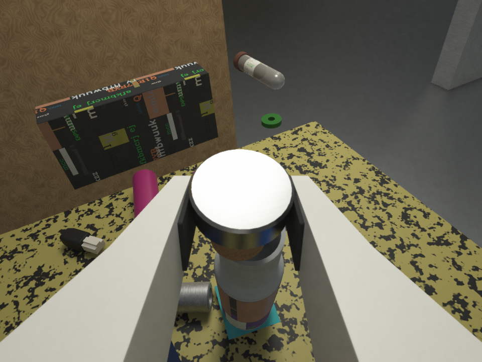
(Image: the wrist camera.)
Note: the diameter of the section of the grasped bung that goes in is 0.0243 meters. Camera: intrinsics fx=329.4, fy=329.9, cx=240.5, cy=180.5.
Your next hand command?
Tilt the grasped bung's back end 2.5° left and 5.7° towards the camera, pivoting on its leading end. Shift the grasped bung 0.0052 m right and 0.0032 m away from the camera. Then guide it straight in.
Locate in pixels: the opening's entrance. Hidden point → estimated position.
(250, 231)
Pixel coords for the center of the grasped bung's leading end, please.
(238, 234)
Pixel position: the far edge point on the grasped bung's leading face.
(238, 211)
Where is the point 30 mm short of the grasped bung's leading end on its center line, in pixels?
(241, 188)
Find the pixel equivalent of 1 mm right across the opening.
2.4
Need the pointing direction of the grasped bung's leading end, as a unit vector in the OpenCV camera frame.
[-0.05, 0.62, 0.78]
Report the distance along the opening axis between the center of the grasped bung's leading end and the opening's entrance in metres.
0.0038 m
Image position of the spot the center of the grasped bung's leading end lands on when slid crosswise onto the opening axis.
(251, 227)
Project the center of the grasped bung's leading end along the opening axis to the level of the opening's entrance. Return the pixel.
(238, 238)
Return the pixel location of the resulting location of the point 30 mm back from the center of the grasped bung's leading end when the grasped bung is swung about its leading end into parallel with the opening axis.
(237, 196)
